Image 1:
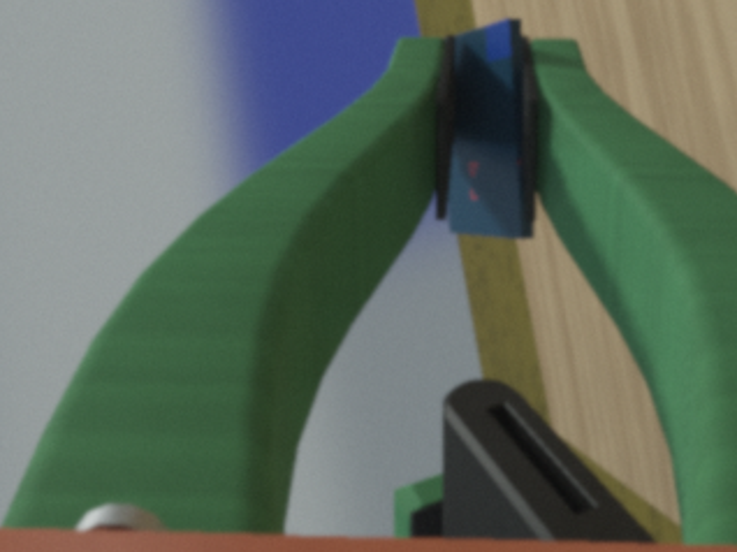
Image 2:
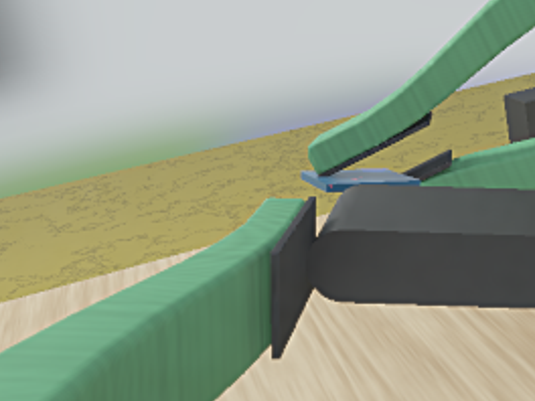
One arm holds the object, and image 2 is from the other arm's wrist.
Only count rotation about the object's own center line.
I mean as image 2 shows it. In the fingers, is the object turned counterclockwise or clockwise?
clockwise
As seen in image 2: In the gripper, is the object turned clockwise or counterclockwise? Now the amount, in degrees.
28 degrees clockwise
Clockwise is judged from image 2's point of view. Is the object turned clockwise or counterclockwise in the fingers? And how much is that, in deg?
28 degrees clockwise
